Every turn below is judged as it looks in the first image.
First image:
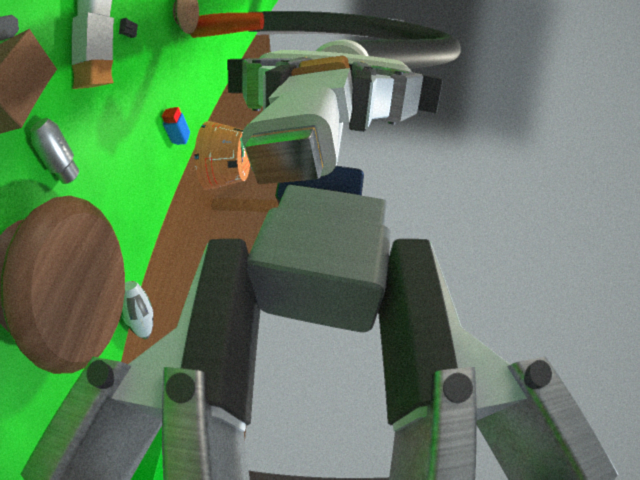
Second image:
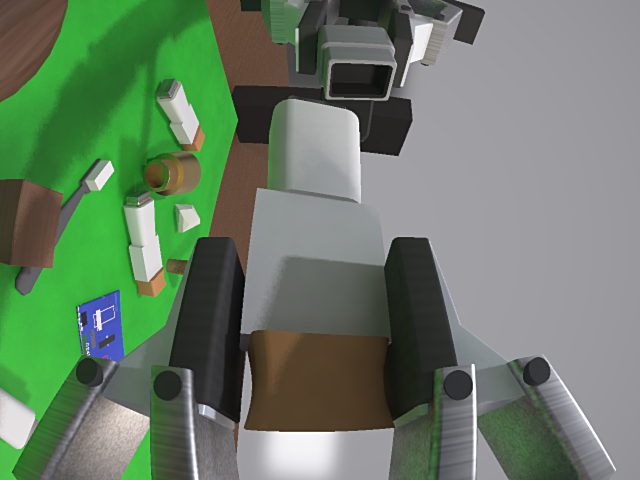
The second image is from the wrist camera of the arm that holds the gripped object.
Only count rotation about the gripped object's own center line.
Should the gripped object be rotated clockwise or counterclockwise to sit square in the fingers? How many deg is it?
Clockwise, 13°
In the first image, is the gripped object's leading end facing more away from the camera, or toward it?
Toward
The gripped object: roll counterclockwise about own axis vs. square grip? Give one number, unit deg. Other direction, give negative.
+13
